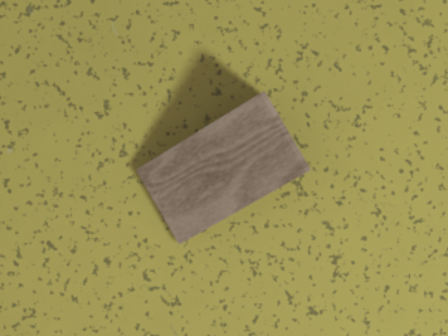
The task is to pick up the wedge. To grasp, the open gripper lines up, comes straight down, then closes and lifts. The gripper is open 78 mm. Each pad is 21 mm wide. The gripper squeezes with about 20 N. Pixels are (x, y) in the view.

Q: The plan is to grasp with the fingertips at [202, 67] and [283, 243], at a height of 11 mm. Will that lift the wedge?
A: Yes
